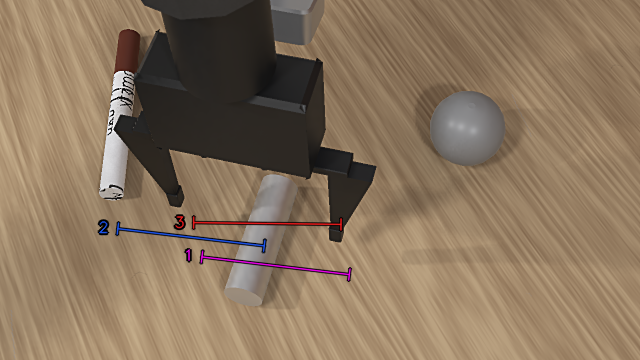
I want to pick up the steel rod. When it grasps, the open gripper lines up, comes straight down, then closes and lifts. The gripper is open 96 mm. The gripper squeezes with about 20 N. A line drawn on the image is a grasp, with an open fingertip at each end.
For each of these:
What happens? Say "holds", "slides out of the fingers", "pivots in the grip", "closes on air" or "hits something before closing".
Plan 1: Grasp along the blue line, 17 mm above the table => hits something before closing
